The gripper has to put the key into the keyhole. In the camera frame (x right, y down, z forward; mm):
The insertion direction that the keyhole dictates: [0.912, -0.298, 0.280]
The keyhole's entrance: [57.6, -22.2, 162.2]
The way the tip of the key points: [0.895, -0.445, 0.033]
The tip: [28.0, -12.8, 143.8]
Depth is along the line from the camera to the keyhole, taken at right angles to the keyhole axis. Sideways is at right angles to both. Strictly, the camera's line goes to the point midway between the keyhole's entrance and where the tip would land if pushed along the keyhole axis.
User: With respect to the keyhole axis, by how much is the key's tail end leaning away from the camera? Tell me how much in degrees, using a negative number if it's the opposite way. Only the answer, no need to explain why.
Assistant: +14
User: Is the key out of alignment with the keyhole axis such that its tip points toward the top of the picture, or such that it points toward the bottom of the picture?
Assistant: up
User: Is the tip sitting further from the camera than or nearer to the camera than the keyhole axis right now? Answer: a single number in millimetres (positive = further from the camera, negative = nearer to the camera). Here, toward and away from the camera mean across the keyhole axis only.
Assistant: -8.9
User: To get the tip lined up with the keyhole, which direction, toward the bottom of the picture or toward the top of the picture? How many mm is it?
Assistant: 0.5 mm down
